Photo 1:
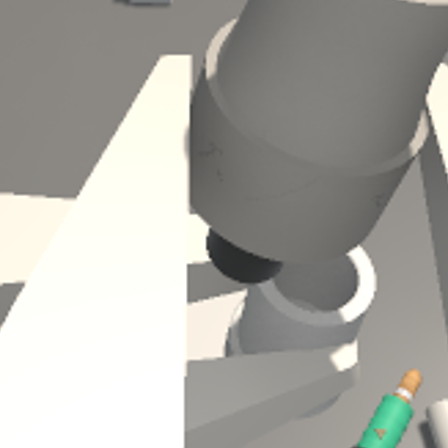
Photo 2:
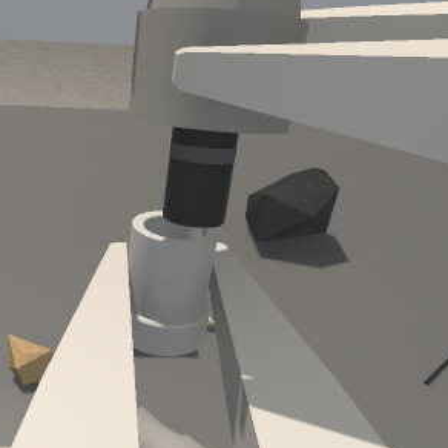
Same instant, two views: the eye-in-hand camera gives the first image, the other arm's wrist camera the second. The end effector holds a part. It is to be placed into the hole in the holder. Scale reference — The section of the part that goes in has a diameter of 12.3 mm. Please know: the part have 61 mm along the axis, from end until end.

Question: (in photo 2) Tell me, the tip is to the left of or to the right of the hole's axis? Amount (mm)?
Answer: Right, 3 mm
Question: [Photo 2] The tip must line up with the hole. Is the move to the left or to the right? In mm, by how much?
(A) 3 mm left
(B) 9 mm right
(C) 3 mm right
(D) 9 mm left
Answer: A
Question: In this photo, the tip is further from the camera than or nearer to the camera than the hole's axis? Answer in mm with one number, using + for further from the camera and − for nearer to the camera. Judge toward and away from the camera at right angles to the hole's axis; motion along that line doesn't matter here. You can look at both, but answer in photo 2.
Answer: -12
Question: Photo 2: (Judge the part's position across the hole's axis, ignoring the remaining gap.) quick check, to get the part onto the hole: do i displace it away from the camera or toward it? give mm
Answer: away from the camera, 12 mm
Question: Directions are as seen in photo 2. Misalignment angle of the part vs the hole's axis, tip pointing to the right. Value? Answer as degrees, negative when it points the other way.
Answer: 1.2
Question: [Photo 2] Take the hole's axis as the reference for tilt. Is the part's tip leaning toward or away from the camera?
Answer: It's leaning toward the camera.
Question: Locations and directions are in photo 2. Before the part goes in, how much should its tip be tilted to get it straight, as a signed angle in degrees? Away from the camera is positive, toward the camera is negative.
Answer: +6.9°
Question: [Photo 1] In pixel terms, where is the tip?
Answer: (244, 251)
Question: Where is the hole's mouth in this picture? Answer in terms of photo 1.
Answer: (315, 272)
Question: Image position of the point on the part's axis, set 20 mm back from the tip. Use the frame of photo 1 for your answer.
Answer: (282, 167)
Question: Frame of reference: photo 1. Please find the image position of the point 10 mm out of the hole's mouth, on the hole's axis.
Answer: (327, 234)
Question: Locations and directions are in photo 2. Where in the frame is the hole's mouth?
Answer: (175, 226)
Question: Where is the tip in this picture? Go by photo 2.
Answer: (192, 219)
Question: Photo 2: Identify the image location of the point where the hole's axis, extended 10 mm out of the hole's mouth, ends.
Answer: (181, 183)
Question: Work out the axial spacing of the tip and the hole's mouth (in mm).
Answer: 7 mm
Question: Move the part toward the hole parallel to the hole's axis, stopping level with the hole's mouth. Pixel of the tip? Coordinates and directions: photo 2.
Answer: (188, 249)
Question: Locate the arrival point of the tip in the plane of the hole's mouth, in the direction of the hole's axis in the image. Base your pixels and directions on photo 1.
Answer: (238, 275)
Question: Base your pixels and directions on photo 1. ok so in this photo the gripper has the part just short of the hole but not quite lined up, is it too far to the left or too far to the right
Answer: too far to the left
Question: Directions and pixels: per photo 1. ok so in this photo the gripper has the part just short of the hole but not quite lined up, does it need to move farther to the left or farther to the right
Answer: farther to the right
